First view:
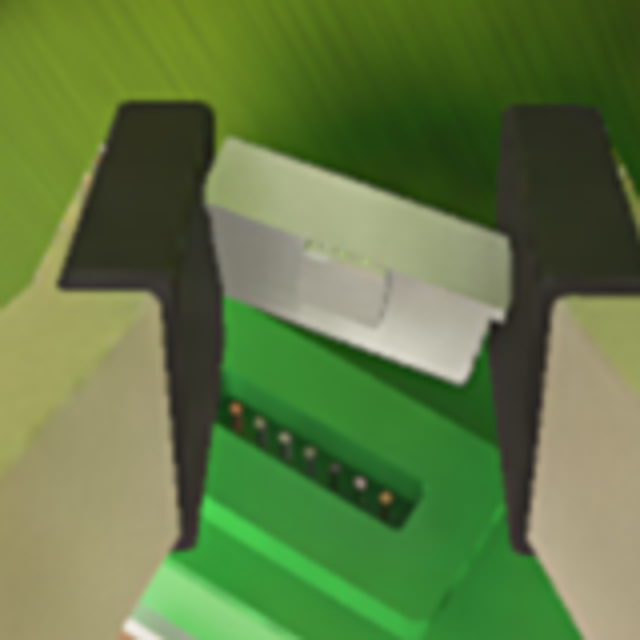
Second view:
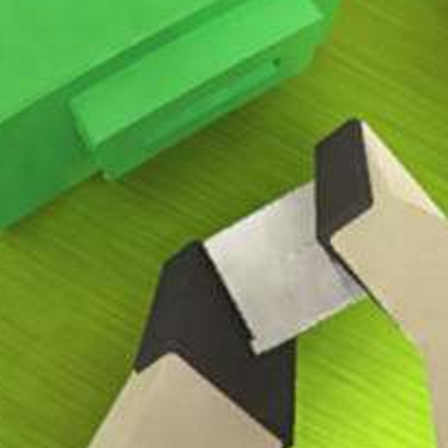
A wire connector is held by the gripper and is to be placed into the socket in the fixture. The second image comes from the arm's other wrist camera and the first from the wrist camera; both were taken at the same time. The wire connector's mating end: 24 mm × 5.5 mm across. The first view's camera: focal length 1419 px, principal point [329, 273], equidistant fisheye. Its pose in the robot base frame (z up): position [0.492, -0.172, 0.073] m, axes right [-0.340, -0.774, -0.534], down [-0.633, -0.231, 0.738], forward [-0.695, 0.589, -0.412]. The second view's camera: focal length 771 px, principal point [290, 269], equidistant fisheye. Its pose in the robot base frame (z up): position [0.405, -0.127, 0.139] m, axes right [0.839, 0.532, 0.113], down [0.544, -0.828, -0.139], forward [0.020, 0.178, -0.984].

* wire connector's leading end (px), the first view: [348, 312]
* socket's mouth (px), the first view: [309, 447]
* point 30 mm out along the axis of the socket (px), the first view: [309, 309]
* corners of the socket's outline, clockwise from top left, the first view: [224, 364], [430, 485], [399, 534], [191, 409]
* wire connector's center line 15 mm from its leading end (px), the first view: [360, 243]
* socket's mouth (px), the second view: [212, 101]
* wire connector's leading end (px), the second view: [272, 206]
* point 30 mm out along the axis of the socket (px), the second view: [321, 267]
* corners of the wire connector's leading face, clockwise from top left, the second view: [202, 242], [339, 165], [340, 173], [209, 246]
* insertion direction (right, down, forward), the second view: [-0.54, -0.84, 0.06]
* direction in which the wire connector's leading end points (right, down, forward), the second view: [-0.48, -0.87, 0.13]
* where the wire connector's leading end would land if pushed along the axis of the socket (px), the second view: [212, 115]
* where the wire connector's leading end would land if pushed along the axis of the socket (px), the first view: [344, 391]
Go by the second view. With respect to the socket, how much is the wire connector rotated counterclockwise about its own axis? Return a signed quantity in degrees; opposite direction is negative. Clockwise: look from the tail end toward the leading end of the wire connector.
12
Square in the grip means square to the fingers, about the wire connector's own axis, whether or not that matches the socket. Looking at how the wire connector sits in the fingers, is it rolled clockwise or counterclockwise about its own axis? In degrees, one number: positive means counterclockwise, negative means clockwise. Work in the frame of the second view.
-20
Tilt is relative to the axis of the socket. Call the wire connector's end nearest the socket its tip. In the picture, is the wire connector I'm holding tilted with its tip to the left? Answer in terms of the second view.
No
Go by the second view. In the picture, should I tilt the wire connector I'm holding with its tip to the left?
Yes
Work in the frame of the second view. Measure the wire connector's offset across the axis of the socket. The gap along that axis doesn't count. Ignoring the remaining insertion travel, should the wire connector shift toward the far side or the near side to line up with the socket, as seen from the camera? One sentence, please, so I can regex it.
It should shift toward the near side.
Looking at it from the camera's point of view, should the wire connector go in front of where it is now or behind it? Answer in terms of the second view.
front
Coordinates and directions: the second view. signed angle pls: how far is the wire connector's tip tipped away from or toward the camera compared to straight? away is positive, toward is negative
+4°
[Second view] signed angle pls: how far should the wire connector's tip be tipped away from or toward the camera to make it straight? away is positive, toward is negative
-4°
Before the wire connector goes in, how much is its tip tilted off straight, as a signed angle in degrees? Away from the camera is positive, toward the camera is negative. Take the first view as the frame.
+5°
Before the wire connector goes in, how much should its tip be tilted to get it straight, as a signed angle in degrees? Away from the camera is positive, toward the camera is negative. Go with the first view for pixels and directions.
-5°
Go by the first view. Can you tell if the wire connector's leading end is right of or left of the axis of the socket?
right
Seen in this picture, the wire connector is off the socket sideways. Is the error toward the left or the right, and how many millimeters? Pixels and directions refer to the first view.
Toward the right, 3.3 mm
